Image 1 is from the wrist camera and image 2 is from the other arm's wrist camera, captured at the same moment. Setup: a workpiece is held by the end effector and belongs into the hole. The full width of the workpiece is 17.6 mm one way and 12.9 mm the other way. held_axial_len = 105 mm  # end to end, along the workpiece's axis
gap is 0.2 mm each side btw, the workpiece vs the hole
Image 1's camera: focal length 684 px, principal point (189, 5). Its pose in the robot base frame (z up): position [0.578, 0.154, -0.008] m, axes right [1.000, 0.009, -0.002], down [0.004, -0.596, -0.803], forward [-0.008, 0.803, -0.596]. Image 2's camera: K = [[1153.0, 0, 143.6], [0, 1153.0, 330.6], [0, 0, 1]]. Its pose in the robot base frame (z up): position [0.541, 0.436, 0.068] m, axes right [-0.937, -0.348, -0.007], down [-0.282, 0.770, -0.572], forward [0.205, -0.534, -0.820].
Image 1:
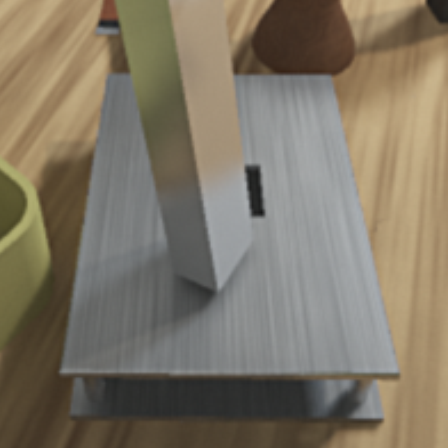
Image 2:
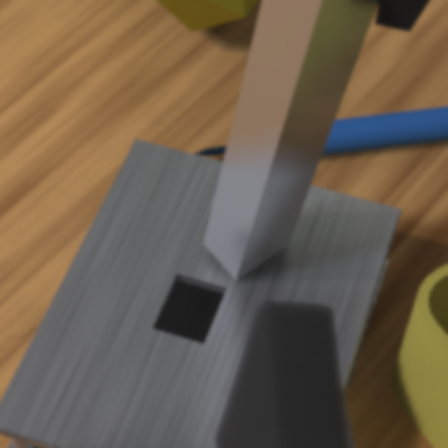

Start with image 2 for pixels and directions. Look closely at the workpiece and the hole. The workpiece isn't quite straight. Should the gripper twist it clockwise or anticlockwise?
anticlockwise

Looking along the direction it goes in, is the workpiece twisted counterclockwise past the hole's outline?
No.

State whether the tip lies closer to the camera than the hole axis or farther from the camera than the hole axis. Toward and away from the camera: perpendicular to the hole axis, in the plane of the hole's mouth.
Farther

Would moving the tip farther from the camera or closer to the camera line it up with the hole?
Closer

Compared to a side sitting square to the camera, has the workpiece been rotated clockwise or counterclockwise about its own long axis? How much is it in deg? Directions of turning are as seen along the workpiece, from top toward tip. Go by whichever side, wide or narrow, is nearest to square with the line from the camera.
35.3° clockwise

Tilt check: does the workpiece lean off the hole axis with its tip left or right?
Left

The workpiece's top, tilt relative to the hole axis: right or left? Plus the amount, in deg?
5.6° right

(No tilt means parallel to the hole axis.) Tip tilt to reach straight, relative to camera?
8.5° toward the camera.

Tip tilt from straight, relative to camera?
8.5° away from the camera.
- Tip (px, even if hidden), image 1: (214, 256)
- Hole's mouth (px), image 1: (238, 189)
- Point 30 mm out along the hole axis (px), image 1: (243, 113)
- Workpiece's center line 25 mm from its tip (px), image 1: (202, 184)
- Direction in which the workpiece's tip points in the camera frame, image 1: [0.13, 0.86, 0.49]
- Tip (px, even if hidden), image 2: (245, 245)
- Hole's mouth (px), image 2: (190, 308)
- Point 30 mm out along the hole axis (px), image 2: (193, 229)
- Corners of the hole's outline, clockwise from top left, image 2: (176, 273), (227, 288), (204, 344), (152, 328)
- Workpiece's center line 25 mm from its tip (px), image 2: (261, 192)
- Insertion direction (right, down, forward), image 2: [0.01, 0.57, 0.82]
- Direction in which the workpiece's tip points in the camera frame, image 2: [-0.08, 0.44, 0.90]
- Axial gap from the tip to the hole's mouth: 2 mm
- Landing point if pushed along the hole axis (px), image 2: (245, 249)
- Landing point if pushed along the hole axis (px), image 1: (214, 260)

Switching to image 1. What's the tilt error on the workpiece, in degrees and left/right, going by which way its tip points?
8.0° right

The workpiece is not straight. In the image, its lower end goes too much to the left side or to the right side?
right
